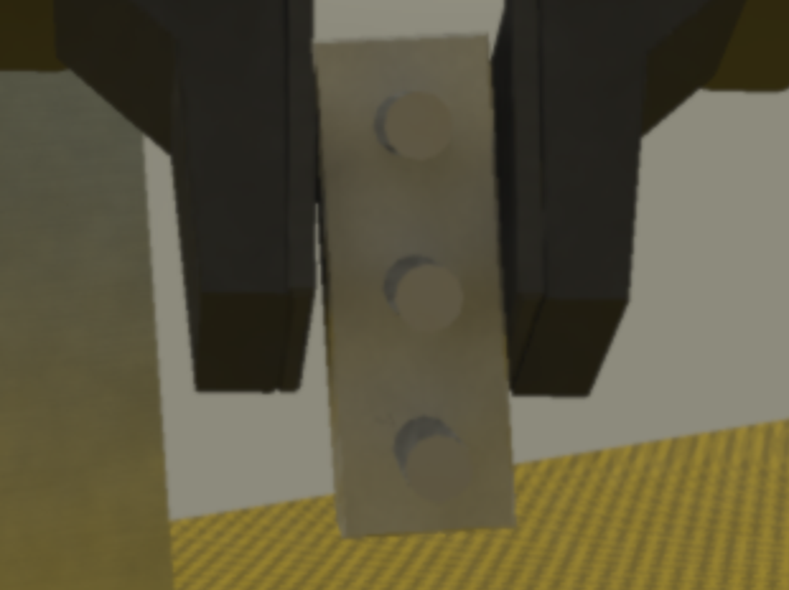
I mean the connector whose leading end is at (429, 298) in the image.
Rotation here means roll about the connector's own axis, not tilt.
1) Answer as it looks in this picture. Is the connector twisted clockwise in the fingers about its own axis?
No
